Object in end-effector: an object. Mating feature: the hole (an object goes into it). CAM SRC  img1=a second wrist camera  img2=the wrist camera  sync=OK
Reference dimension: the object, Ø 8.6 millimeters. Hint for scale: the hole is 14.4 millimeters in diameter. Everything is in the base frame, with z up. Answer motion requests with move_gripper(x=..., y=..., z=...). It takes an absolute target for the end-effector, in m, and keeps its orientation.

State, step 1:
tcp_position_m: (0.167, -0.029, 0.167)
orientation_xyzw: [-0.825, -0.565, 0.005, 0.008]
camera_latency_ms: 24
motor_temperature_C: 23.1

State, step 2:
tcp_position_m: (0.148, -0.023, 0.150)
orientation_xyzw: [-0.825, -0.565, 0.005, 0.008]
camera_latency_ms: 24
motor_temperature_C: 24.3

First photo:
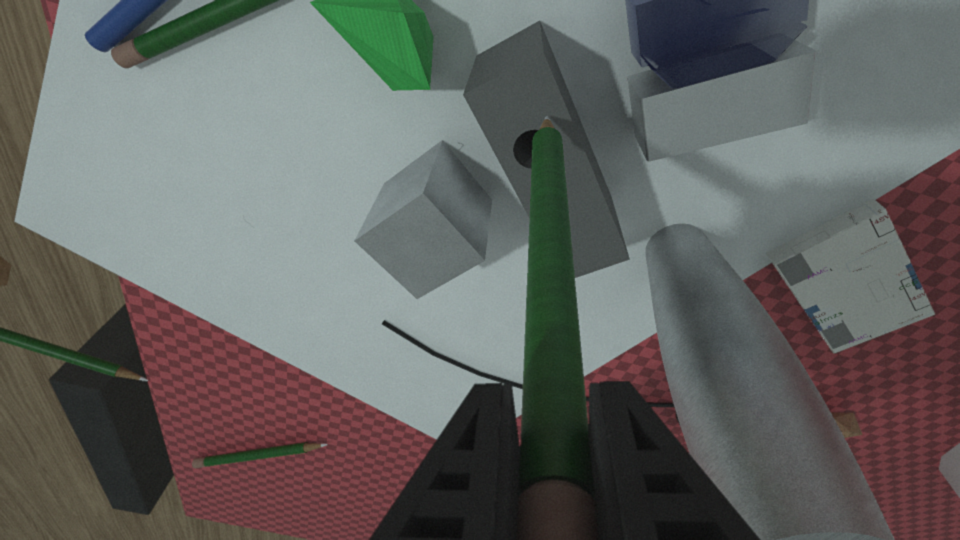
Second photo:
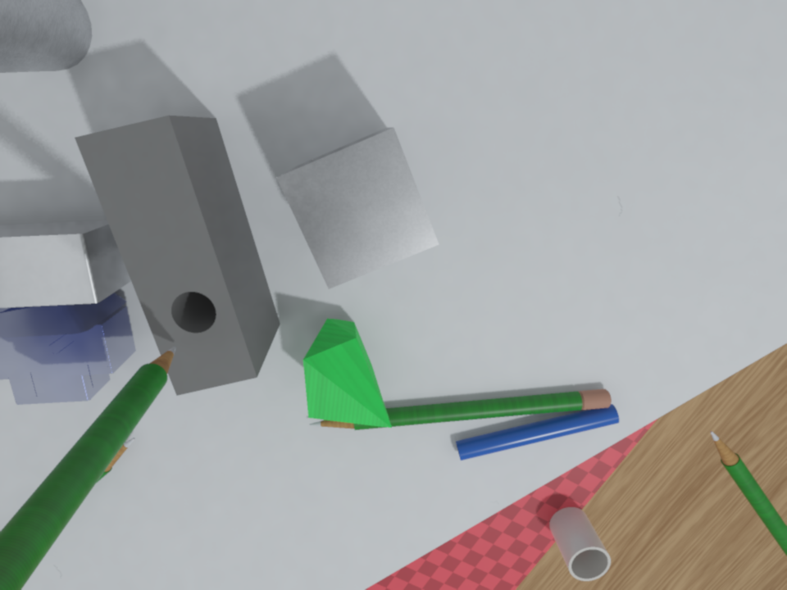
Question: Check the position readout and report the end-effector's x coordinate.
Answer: 0.148 m
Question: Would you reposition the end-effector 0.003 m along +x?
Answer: move_gripper(x=0.151, y=-0.023, z=0.150)
